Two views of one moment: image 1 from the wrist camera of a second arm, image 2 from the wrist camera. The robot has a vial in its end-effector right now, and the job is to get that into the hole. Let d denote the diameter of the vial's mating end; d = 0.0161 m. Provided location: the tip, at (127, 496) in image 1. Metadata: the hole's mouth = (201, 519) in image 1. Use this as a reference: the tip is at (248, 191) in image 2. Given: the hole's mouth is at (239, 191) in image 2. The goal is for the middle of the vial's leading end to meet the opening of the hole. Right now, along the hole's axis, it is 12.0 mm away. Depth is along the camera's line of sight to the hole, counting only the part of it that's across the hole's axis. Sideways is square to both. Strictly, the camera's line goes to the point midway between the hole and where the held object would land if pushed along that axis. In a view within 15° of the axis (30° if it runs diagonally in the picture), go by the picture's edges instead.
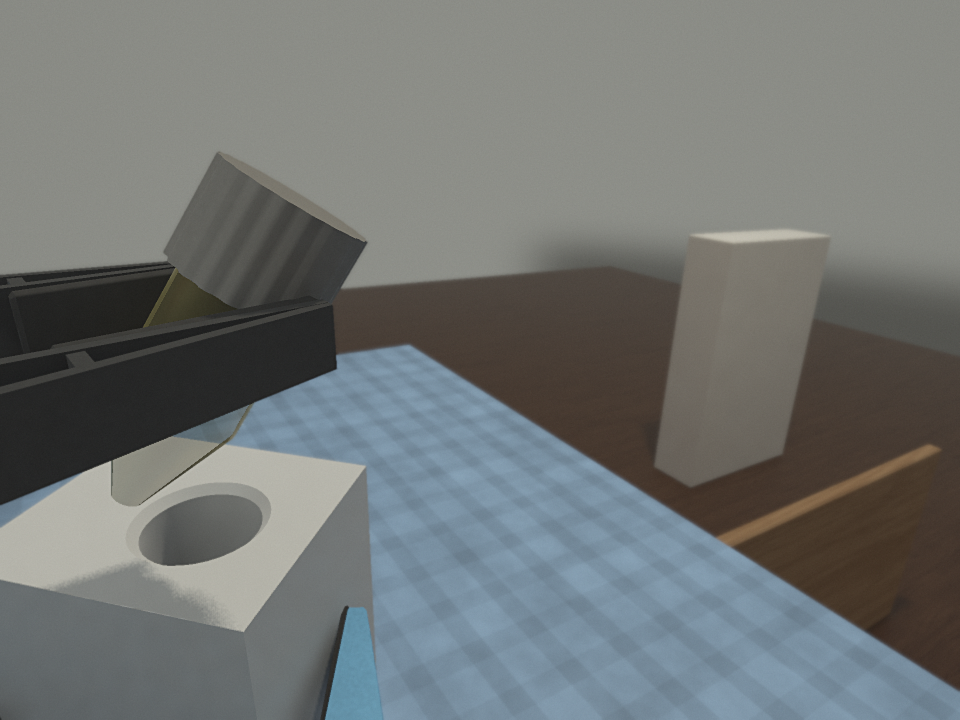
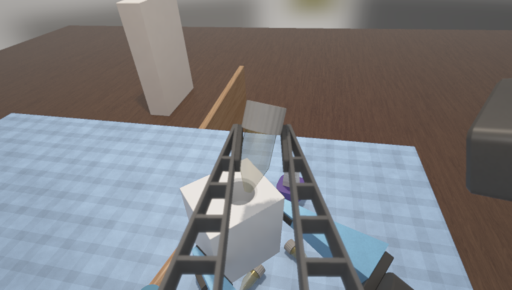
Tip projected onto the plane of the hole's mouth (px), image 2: (248, 205)
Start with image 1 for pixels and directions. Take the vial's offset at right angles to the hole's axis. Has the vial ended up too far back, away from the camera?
No
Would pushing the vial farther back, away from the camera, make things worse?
No
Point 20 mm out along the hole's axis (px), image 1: (181, 406)
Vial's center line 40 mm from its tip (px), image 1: (273, 238)
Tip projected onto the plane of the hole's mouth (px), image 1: (143, 568)
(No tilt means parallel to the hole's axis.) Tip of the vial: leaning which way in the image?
Left
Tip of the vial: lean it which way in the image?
Right
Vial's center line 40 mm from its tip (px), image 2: (264, 115)
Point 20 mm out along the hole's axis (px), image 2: (237, 166)
